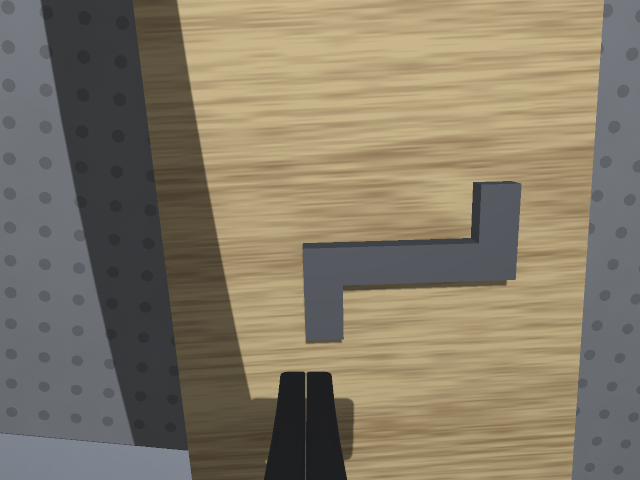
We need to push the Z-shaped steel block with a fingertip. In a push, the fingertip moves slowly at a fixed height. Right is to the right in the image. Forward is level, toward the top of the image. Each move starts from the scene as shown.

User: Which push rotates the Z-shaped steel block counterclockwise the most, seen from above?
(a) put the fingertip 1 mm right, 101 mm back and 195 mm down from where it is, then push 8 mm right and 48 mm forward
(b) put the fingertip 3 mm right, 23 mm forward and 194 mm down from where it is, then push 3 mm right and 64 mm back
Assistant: (b)

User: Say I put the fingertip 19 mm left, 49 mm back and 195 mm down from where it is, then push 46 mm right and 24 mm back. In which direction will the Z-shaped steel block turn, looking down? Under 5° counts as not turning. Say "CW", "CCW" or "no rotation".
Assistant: CCW

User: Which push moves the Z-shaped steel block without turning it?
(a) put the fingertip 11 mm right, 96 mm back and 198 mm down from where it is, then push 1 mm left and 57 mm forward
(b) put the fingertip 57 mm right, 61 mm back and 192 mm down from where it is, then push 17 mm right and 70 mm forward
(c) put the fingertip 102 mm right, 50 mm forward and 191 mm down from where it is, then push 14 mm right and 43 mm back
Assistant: (b)

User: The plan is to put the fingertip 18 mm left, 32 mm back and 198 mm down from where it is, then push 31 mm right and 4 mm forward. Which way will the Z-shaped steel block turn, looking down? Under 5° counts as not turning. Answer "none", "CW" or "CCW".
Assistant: none

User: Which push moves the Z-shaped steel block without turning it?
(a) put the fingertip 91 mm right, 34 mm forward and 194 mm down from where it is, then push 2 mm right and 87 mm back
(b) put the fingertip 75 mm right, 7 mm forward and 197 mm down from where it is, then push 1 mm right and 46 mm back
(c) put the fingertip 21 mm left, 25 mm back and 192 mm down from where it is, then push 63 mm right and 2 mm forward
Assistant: (c)

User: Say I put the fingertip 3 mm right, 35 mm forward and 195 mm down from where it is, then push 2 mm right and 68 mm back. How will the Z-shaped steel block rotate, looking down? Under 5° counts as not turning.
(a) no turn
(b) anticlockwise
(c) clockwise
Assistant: b

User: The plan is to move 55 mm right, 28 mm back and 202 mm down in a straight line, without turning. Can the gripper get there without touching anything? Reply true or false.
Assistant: false

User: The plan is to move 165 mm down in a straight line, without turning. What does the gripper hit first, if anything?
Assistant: Nothing

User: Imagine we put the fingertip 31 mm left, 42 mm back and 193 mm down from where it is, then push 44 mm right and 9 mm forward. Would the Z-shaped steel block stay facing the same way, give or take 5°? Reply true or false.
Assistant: true

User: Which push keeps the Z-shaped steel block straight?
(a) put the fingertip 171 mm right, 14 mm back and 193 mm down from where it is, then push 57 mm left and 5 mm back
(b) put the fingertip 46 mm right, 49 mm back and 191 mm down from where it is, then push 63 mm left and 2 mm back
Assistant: (a)
